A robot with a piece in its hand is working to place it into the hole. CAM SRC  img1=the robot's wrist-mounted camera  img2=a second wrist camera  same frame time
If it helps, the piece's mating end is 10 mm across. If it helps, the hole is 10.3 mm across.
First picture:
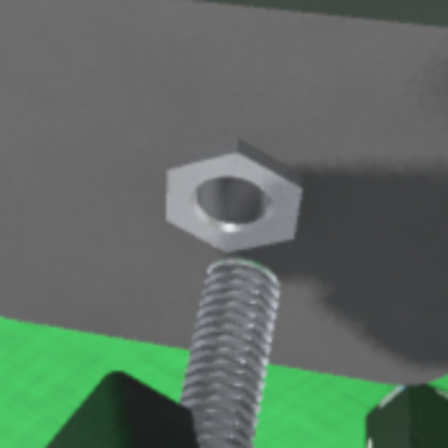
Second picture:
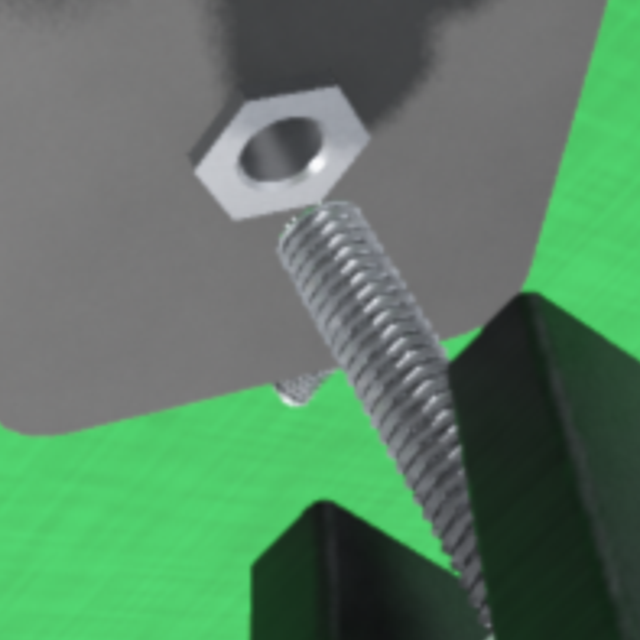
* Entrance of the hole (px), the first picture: (231, 204)
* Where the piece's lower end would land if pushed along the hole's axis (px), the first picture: (251, 200)
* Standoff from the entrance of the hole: 13.7 mm
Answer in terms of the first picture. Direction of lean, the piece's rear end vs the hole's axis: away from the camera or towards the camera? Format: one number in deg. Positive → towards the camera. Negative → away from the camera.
-7
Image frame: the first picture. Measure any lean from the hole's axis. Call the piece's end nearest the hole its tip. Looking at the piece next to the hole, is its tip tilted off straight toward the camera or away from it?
Its tip is tilted off toward the camera.
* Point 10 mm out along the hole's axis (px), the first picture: (225, 259)
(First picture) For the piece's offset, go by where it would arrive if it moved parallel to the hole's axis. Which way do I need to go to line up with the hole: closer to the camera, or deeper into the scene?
Deeper into the scene.
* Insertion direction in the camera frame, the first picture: [0.22, -0.62, 0.75]
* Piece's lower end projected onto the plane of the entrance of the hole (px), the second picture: (274, 139)
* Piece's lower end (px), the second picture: (316, 229)
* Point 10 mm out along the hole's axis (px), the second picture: (314, 218)
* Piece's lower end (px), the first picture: (243, 277)
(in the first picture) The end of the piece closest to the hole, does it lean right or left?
It leans right.
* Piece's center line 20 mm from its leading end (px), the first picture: (216, 420)
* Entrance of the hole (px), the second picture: (284, 154)
